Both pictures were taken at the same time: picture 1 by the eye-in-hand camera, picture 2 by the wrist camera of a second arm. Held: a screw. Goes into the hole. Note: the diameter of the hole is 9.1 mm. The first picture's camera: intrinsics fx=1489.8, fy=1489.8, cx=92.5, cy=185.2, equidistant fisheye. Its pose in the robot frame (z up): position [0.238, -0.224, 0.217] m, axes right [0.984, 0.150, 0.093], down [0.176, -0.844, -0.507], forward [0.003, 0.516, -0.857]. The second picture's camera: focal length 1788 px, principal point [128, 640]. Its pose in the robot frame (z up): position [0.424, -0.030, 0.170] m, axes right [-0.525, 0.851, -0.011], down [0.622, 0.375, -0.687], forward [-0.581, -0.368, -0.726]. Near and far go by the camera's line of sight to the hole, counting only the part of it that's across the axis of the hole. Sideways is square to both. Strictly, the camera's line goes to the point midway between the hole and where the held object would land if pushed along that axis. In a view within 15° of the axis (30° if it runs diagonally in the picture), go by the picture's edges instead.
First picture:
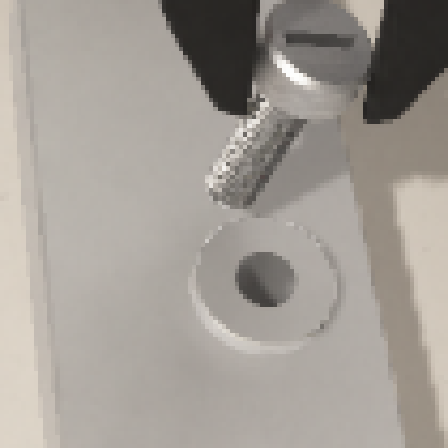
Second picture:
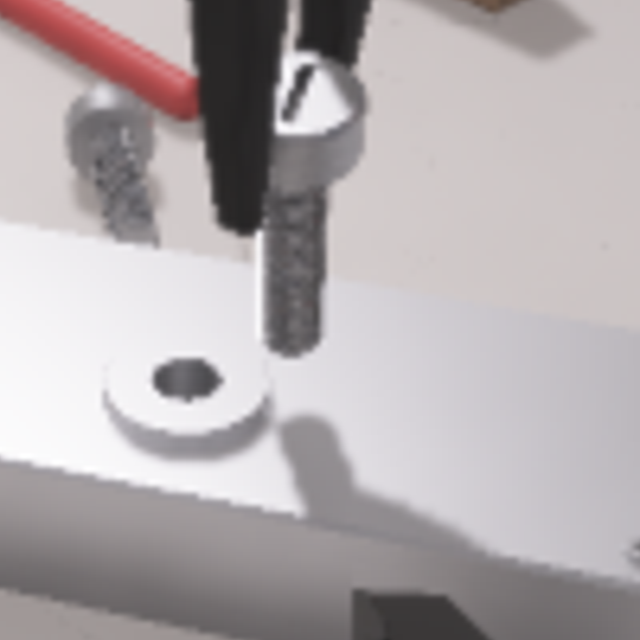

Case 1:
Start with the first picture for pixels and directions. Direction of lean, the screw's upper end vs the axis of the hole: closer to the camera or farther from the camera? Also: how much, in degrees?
Farther, 4°

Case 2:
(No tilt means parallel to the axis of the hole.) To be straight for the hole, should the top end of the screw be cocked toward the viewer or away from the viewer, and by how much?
Toward the viewer, 4°

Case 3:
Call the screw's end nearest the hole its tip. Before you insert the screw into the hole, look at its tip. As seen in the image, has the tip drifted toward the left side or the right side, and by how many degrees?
The left side, 8 degrees

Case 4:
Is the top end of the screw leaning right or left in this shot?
Right.

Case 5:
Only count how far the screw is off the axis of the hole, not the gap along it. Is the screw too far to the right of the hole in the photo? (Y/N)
N

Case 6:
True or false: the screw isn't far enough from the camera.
False

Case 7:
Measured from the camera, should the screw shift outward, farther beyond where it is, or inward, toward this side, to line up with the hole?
Inward
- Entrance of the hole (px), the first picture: [266, 279]
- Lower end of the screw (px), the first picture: [231, 187]
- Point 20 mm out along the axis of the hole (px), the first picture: [294, 211]
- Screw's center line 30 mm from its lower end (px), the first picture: [303, 71]
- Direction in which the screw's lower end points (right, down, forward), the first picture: [-0.24, 0.51, 0.83]
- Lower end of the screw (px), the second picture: [291, 336]
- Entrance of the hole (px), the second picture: [186, 379]
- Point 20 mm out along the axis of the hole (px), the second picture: [189, 246]
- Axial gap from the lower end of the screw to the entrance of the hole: 6.0 mm
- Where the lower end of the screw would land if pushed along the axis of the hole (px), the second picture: [288, 374]
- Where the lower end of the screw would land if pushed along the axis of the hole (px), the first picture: [224, 208]
